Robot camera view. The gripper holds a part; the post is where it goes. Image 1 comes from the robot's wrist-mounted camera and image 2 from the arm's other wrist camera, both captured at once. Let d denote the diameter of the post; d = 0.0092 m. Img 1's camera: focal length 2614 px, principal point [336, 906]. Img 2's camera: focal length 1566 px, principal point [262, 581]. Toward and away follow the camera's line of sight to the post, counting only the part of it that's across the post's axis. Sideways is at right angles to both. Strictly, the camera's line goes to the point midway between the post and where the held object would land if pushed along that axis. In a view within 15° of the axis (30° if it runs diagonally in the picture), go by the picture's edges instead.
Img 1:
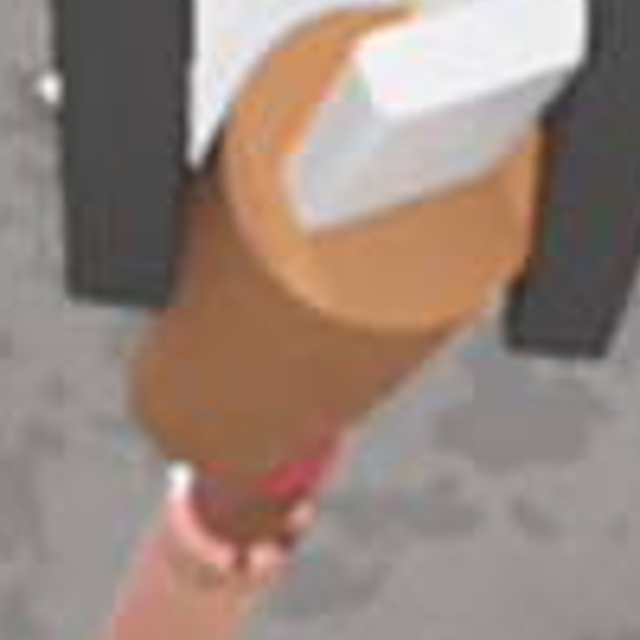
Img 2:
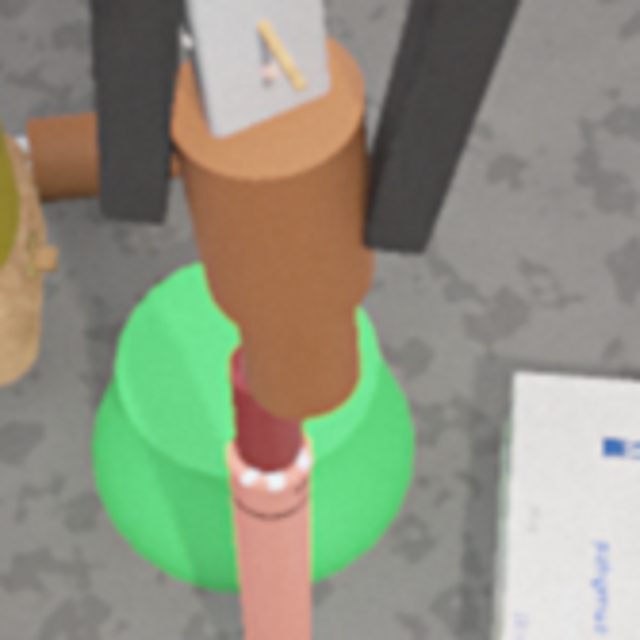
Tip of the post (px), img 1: [280, 425]
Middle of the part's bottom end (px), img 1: [218, 384]
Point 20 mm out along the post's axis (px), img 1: [326, 344]
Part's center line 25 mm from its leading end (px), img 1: [298, 280]
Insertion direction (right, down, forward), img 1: [-0.17, 0.08, 0.98]
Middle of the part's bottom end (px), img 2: [304, 372]
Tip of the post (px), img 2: [265, 357]
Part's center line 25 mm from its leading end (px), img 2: [285, 242]
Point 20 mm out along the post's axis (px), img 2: [260, 257]
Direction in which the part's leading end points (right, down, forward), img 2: [0.10, 0.42, 0.90]
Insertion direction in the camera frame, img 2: [0.03, 0.41, 0.91]
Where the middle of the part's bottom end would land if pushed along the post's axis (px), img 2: [304, 374]
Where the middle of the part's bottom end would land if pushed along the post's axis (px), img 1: [217, 386]

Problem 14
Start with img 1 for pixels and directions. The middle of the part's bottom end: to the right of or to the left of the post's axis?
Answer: Left

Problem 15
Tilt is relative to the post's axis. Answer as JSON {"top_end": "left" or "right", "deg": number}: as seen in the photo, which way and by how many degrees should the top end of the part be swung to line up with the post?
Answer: {"top_end": "left", "deg": 4}

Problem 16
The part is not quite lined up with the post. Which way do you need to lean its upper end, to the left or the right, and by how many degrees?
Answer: To the left, 4°

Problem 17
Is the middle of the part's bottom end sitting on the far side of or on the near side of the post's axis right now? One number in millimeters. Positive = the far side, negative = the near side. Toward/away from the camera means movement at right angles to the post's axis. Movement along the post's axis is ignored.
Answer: 0.3
